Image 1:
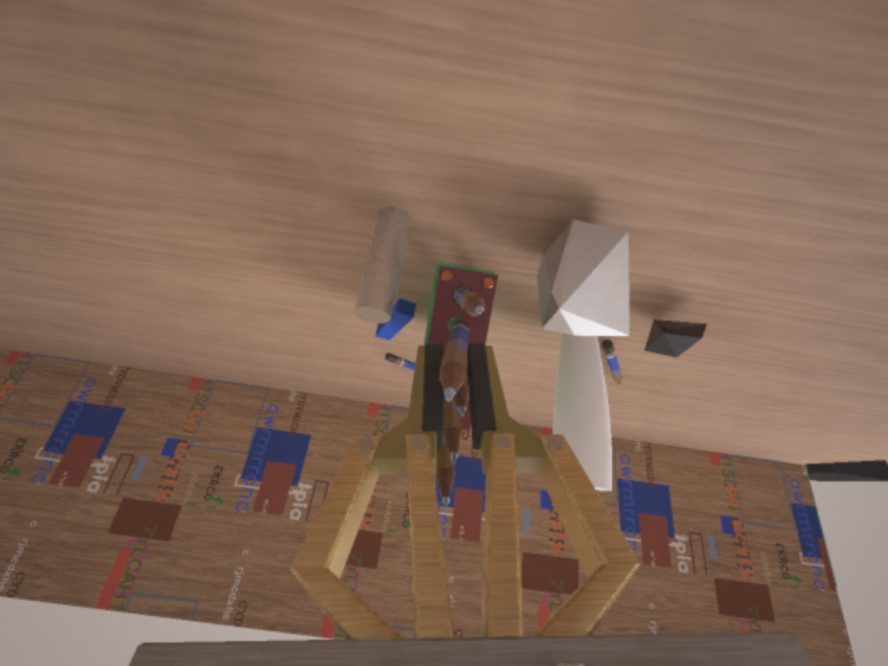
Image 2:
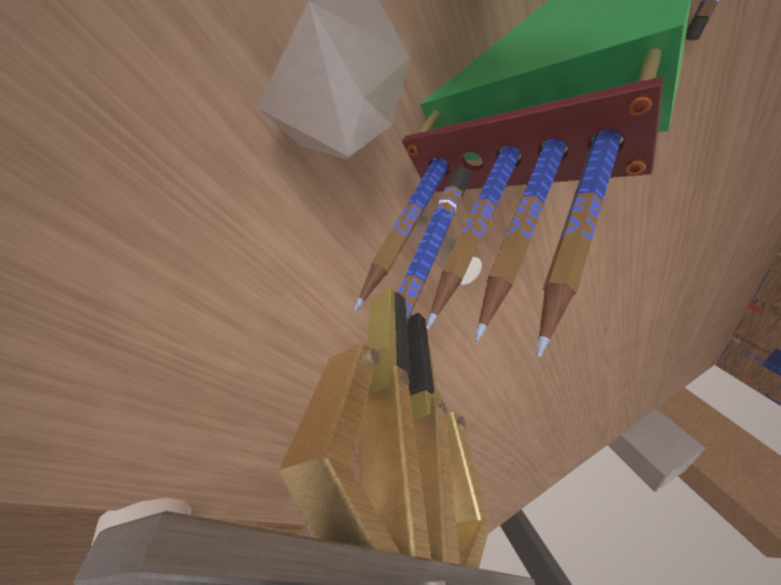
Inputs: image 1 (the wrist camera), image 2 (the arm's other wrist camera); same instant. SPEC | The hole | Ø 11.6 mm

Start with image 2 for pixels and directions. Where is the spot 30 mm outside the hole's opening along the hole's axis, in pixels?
[449, 203]
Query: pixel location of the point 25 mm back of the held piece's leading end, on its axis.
[445, 211]
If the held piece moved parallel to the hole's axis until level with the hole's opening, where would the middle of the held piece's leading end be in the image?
[468, 161]
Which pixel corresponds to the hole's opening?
[471, 162]
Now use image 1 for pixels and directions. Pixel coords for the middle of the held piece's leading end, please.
[460, 327]
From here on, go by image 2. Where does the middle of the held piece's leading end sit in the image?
[462, 173]
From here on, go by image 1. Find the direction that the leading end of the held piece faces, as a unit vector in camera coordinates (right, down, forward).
[0.07, -0.16, 0.99]
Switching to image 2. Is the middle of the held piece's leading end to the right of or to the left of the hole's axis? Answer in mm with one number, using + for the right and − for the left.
-1.4
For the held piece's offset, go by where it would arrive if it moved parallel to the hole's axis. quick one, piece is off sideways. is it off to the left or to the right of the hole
to the left
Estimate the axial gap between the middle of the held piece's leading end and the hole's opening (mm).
9.8
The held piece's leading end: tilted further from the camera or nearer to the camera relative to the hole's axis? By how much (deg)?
3° nearer
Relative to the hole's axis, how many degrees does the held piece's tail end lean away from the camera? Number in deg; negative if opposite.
3
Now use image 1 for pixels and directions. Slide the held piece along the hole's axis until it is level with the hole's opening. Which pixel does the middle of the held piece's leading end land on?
[459, 325]
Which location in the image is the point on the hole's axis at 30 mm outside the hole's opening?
[460, 334]
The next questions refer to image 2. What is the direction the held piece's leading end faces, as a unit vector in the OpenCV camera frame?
[0.40, -0.86, 0.31]
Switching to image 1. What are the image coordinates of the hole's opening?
[457, 326]
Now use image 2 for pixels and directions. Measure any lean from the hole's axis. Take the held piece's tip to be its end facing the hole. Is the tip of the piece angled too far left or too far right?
Too far left
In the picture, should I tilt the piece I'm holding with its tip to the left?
No
